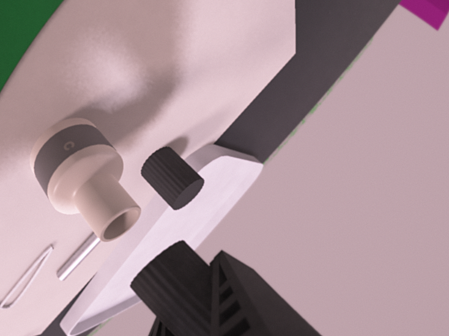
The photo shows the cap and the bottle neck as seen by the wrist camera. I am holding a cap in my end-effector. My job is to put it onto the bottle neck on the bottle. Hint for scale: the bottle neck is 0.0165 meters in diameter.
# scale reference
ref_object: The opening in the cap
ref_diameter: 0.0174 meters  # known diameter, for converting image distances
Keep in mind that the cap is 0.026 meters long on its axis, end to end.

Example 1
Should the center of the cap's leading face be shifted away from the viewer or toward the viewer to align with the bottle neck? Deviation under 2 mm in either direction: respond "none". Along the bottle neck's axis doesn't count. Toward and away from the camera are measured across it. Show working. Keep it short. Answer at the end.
Leading end at (157, 264), bottle neck at (121, 225)
Gap along the axis ≈ 16.0 mm
Pushed straight on, it lands at (125, 227)
Its miss has a component of 4.7 px away from the viewer
Scale that way ≈ 1.16 px/mm
Offset = 4.7 / 1.16 = 4.1 mm
=> Toward
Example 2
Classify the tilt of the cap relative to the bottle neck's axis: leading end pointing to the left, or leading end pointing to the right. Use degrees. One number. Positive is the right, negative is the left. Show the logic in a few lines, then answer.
Leading end at (157, 264)
20 mm back along its center line: (203, 311)
If it were straight, that would be at (203, 312)
The difference has a component of 0.4 px to the right
At about 3.33 px/mm, that's 0.4 / 3.33 = 0.1 mm
Its tail end leans asin(0.1 / 20) = 0° that way
=> 0
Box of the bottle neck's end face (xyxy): [99, 206, 141, 242]
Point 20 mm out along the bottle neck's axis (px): (163, 273)
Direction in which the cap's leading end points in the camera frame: [-0.70, -0.63, 0.34]
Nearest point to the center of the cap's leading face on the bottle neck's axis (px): (154, 263)
